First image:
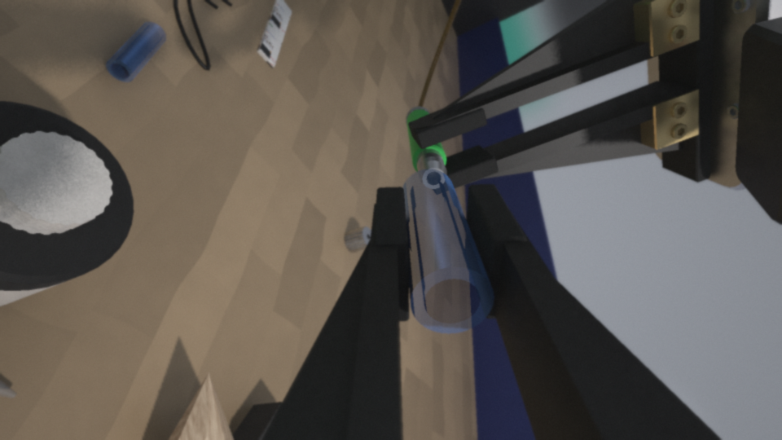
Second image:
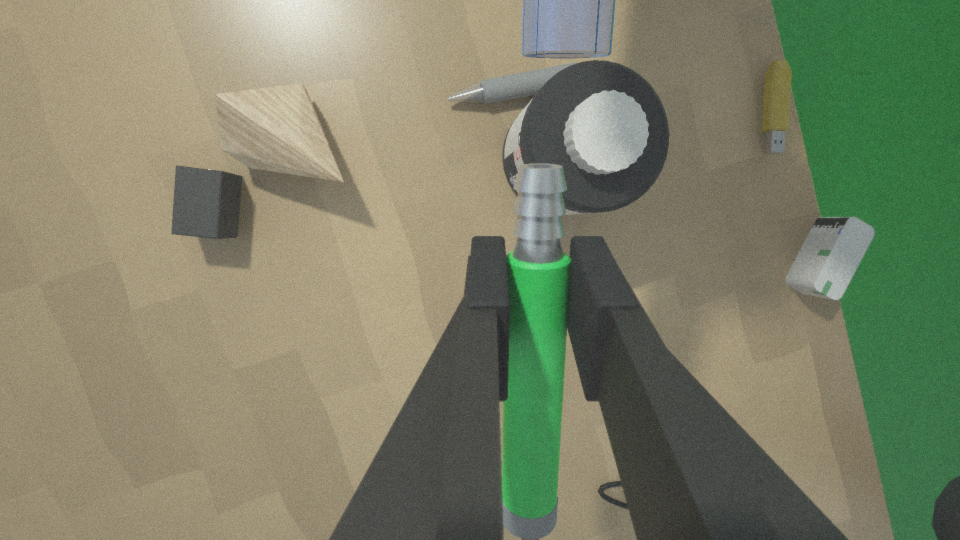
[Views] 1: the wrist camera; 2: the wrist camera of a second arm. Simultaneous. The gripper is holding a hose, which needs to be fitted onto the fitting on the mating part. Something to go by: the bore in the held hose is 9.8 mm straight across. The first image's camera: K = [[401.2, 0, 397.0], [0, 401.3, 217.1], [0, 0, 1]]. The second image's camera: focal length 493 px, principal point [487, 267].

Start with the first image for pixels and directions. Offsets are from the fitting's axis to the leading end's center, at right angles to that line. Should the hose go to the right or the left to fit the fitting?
It should go to the right.
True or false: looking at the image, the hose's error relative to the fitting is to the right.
False
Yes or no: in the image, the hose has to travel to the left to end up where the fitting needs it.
No
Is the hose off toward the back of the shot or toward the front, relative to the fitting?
Toward the front
